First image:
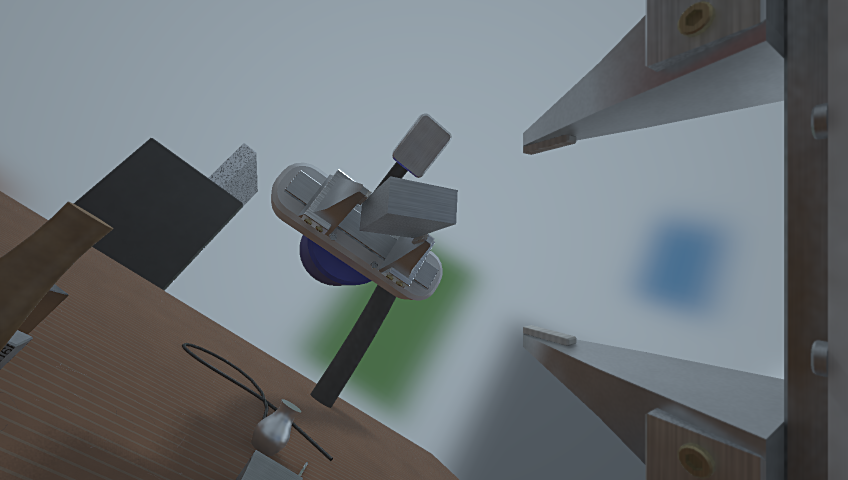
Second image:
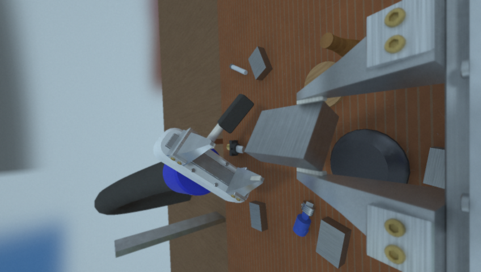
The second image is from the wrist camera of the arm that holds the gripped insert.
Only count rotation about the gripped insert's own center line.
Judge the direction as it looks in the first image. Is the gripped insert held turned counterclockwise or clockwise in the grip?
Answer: Counterclockwise
